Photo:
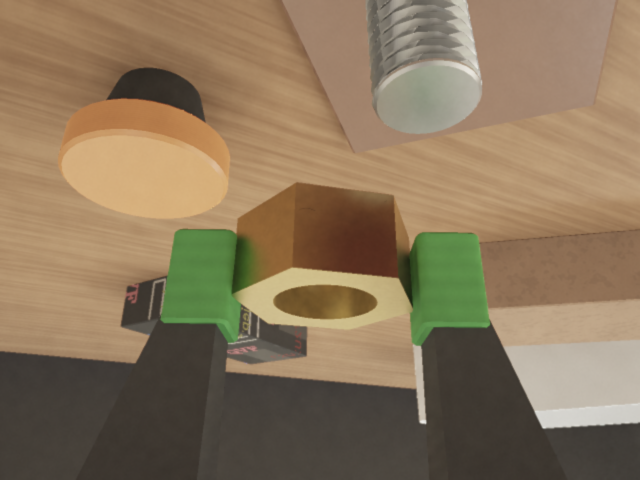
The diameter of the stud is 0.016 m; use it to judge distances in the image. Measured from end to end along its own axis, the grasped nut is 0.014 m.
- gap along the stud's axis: 10 mm
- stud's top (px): (427, 102)
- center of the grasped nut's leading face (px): (326, 226)

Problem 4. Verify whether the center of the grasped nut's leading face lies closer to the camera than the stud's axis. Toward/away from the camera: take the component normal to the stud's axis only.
no
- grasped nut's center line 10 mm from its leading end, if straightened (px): (326, 282)
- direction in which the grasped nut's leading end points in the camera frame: [0.02, -0.90, 0.44]

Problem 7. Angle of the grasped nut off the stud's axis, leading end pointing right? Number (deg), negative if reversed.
1.3
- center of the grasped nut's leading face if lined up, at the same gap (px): (434, 162)
